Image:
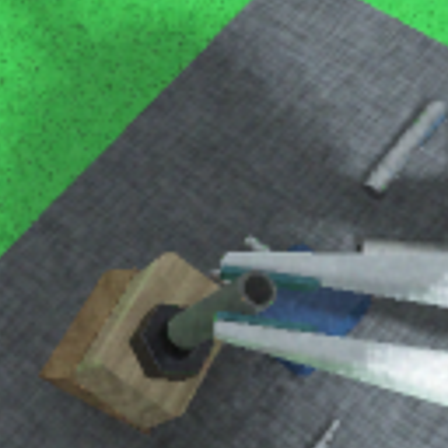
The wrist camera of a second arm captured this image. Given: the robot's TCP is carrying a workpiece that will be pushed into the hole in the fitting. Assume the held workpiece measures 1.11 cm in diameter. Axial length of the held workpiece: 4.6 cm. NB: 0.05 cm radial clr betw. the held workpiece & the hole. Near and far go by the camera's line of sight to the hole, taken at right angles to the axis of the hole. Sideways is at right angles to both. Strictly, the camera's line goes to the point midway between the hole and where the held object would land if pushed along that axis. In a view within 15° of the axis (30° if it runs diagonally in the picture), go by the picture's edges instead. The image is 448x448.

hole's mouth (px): (179, 338)
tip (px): (184, 331)
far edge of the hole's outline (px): (193, 330)
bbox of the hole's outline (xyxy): [162, 320, 196, 357]
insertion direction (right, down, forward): [-0.29, 0.27, 0.92]
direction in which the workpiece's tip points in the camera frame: [-0.29, 0.27, 0.92]
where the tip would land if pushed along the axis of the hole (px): (170, 338)
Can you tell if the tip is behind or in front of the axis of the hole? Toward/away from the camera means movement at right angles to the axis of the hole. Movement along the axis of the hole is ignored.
in front
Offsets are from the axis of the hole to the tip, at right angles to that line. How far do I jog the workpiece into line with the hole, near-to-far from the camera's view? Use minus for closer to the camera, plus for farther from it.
+2.7 mm
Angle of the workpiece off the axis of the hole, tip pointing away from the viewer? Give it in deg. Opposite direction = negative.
0
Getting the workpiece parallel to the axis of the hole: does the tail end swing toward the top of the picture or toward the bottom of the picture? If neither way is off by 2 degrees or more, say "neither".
neither
